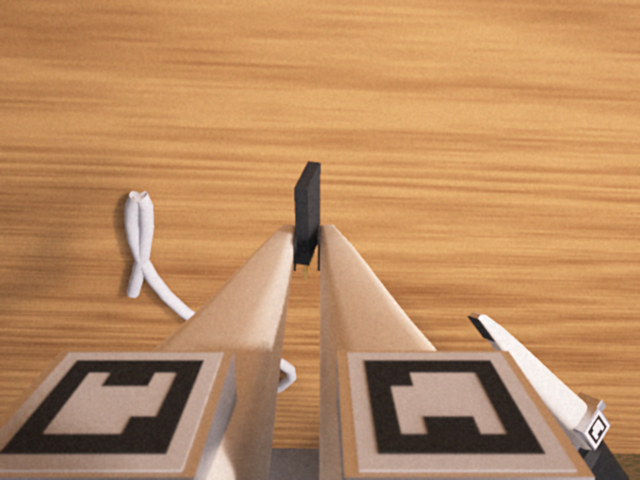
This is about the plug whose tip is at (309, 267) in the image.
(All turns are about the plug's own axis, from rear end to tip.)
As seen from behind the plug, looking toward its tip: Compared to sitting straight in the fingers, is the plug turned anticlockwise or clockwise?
clockwise

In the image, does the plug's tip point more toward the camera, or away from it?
away

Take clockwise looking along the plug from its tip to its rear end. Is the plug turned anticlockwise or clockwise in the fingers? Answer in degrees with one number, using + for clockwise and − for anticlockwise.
-13.2
